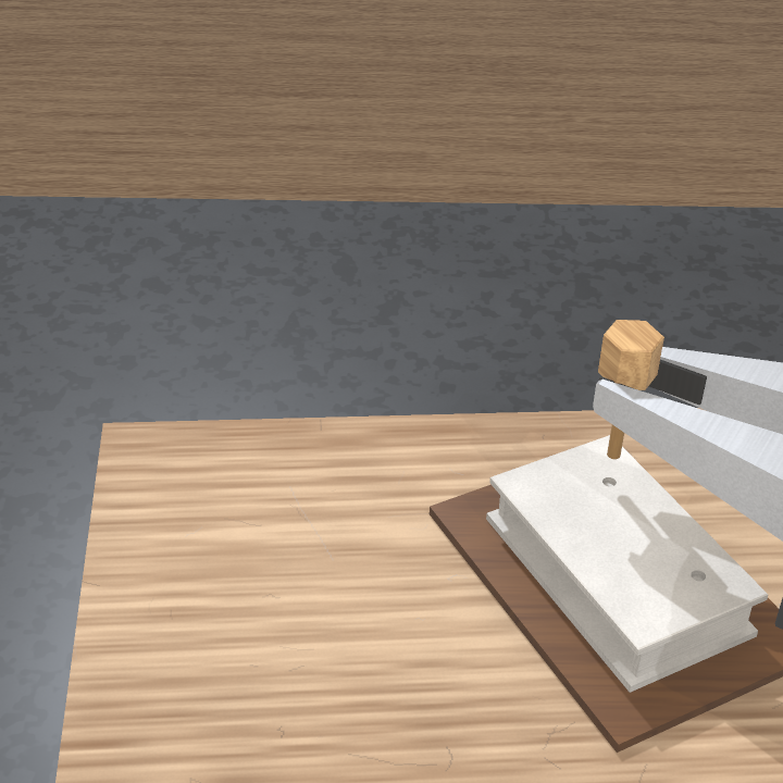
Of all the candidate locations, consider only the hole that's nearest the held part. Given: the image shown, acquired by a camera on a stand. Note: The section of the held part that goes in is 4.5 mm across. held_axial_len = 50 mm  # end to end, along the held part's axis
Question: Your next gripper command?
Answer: It's lined up and straight, so slide it straight in.
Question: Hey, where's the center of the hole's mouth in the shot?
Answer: [609, 481]
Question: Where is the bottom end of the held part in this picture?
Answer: [613, 454]
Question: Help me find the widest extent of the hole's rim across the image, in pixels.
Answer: 14
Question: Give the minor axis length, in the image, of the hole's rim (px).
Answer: 9
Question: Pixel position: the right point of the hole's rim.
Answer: [616, 483]
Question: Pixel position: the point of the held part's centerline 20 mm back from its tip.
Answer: [621, 408]
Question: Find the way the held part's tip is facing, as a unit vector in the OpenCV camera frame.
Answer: [-0.03, 0.78, 0.63]
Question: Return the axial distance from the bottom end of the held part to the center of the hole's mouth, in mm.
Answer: 12.2
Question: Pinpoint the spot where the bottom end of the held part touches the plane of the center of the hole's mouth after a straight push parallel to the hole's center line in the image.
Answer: [609, 481]
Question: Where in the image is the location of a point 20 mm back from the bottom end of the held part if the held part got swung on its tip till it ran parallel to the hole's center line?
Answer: [621, 408]
